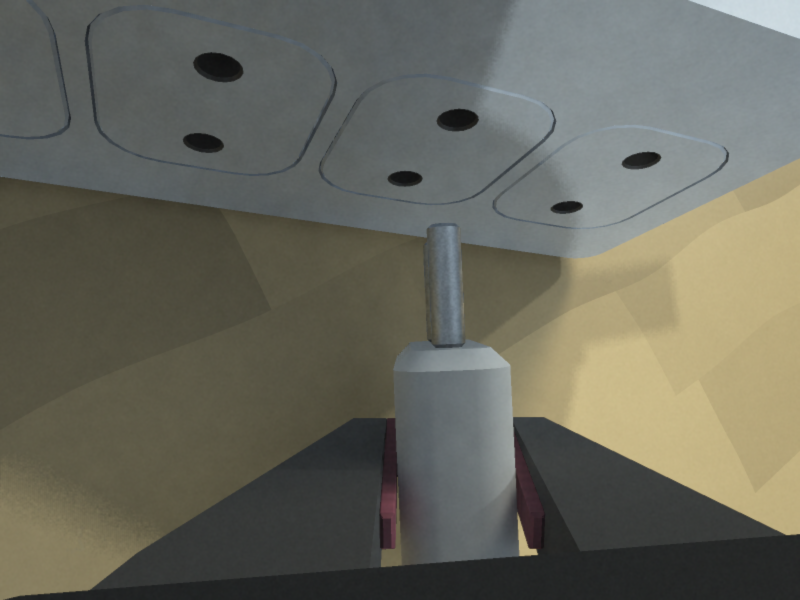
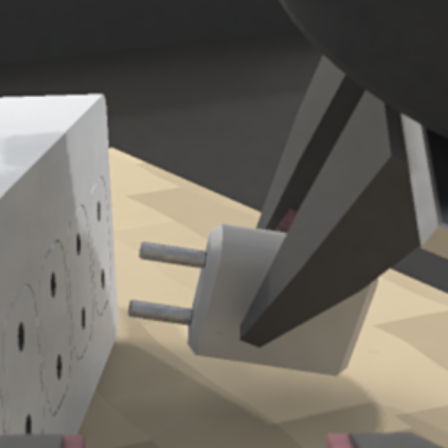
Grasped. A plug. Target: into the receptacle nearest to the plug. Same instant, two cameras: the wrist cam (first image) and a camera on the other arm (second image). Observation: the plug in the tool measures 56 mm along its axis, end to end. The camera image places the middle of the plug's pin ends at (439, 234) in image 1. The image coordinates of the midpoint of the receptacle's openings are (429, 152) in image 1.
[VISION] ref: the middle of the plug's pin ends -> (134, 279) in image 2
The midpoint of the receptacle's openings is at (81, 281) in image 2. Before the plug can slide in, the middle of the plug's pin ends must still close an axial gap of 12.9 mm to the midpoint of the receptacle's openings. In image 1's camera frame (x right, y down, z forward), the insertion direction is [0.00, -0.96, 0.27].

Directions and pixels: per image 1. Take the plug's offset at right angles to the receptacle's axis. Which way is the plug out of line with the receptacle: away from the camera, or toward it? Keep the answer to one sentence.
It is out of line away from the camera.
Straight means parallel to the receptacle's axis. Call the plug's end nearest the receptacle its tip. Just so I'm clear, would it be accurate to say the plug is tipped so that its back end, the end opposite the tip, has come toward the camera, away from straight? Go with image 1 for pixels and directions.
No
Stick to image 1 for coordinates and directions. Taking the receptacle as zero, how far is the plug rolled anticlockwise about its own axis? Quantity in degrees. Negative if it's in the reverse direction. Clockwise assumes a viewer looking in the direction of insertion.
23
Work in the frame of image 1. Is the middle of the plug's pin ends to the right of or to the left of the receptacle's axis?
Right
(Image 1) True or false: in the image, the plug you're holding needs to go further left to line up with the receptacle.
True
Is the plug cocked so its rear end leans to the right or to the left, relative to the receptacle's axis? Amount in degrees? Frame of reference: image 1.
Right, 1°
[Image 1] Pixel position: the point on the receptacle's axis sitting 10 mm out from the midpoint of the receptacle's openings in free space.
(430, 214)
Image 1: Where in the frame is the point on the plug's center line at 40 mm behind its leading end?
(452, 511)
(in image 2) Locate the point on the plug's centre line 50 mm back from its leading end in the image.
(335, 310)
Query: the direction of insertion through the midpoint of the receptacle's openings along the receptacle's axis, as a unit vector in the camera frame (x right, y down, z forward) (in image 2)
[-0.99, 0.02, 0.15]
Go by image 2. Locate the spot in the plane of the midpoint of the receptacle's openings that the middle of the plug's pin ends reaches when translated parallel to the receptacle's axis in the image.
(82, 280)
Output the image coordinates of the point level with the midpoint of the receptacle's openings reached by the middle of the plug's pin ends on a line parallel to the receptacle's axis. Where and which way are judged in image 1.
(437, 154)
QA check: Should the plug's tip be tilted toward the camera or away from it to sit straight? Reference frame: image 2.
The tip should be tilted 11° away from the camera.
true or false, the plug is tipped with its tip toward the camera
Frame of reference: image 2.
true
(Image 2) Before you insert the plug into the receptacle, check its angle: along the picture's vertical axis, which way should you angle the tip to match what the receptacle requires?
Down
